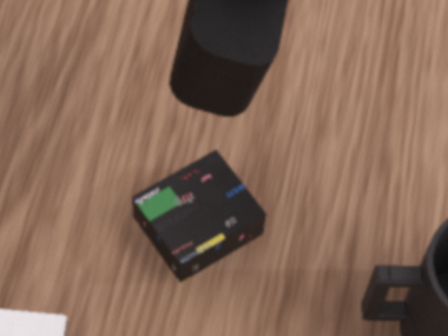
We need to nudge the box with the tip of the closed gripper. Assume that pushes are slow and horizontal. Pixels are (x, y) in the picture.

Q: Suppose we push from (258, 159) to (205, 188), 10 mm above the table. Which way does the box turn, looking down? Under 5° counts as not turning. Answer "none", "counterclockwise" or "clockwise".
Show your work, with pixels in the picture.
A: In the picture, it goes mostly left.
The center of mass is at (198, 215).
The push's line passes above the center of mass.
Pushing left, above the center of mass, turns it counterclockwise.
Answer: counterclockwise
